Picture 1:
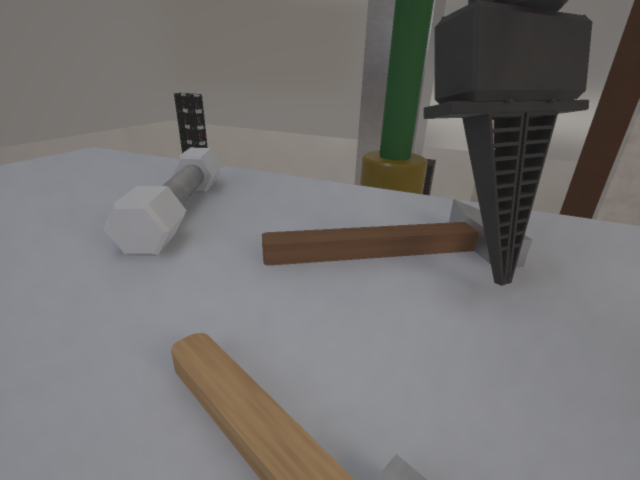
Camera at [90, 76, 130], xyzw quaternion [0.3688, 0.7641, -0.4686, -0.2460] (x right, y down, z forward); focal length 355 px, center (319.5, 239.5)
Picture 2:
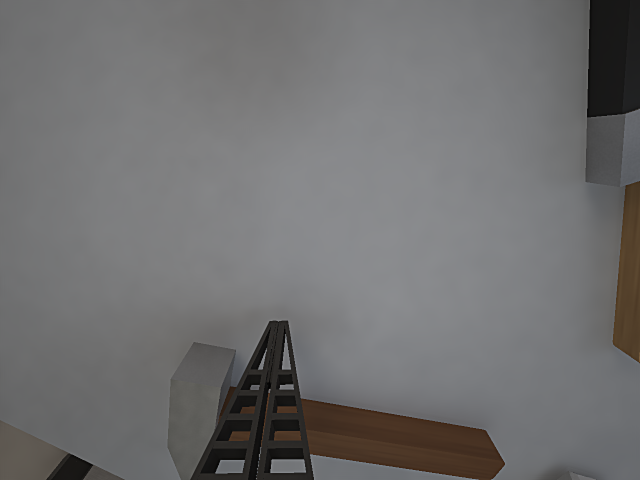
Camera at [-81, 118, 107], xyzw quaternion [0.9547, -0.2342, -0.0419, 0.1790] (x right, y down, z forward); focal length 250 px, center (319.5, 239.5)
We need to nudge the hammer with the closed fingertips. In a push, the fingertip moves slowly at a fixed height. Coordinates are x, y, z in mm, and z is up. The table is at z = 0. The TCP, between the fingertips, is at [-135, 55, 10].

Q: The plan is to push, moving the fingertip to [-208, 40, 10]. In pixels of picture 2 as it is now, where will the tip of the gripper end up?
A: [178, 394]

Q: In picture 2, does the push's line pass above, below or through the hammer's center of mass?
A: Above it

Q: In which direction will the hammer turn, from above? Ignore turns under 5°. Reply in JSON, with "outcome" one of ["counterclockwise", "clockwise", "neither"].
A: {"outcome": "counterclockwise"}
